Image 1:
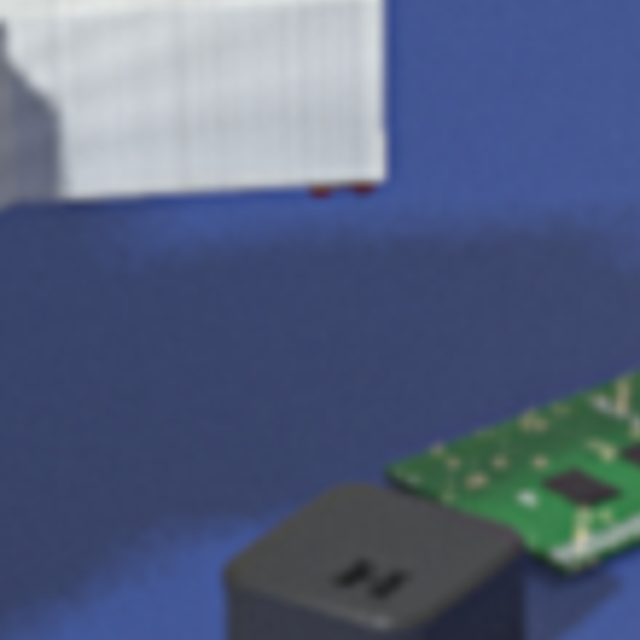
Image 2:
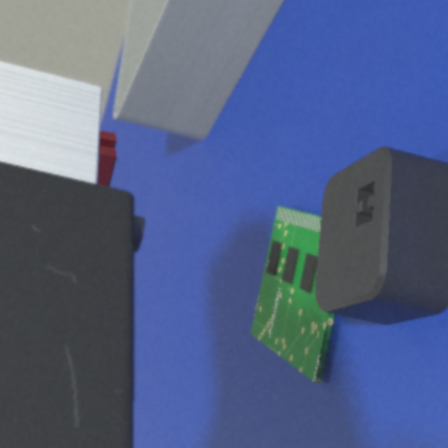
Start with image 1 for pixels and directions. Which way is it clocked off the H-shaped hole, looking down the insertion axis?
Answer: Counterclockwise

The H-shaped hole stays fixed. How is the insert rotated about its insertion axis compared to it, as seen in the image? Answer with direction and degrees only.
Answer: counterclockwise 38 degrees

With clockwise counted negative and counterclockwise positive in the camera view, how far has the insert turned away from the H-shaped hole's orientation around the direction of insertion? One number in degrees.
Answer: +38°

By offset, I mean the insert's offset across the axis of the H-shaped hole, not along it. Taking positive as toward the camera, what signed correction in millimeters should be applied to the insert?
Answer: +2.1 mm

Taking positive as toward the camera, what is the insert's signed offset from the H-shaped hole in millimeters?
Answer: -2.1 mm

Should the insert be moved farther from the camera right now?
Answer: No

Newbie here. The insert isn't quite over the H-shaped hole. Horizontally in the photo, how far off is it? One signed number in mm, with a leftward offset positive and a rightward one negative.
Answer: +3.0 mm

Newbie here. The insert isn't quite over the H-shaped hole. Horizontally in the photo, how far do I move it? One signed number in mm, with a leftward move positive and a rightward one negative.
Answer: -3.0 mm

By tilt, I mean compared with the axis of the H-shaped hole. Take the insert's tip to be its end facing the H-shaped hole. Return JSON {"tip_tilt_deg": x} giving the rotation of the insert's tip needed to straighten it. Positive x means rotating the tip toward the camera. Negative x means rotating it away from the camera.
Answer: {"tip_tilt_deg": -5}
